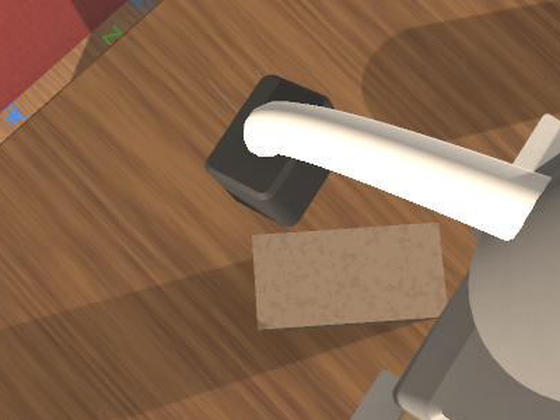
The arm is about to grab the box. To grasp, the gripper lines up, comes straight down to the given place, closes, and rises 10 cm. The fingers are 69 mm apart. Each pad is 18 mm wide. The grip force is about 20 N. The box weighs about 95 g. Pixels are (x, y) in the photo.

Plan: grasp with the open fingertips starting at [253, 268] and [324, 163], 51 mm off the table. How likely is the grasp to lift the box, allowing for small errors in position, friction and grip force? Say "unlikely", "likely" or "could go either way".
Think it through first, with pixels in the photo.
Way in: a finger hits the box at [262, 268].
Answer: unlikely
